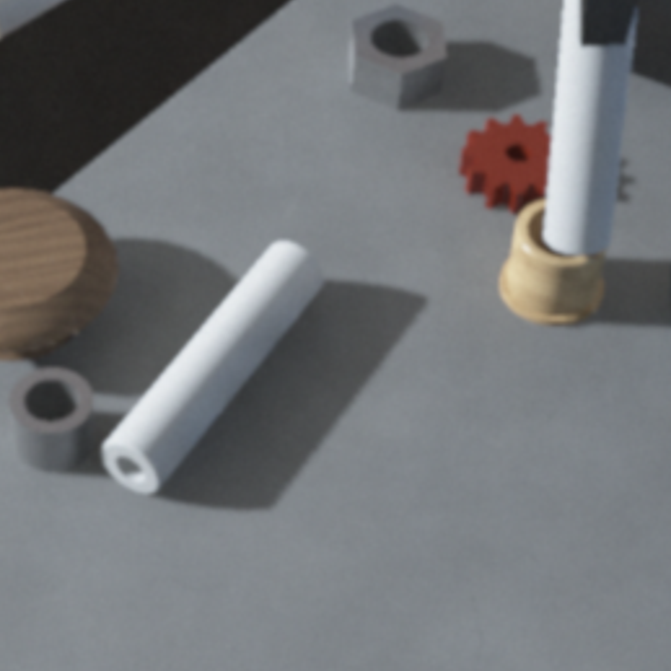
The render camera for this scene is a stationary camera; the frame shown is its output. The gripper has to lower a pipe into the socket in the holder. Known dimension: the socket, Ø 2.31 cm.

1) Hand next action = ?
Swing the pipe's tail end 5 degrees right and 12 degrees closer to the camera, pivoting on its tip. Shift the pipe 4.8 mm left and 6.7 mm farther from the camera. Then guide it straight in.
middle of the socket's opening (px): [563, 230]
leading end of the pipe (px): [577, 236]
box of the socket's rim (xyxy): [526, 205, 599, 257]
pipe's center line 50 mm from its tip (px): [591, 94]
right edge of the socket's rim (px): [599, 238]
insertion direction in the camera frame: [-0.02, 0.63, 0.77]
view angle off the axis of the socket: 45 degrees
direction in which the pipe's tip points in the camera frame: [0.02, 0.79, 0.61]
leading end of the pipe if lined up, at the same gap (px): [565, 218]
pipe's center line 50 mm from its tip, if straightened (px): [603, 118]
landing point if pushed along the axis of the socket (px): [575, 248]
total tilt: 13 degrees
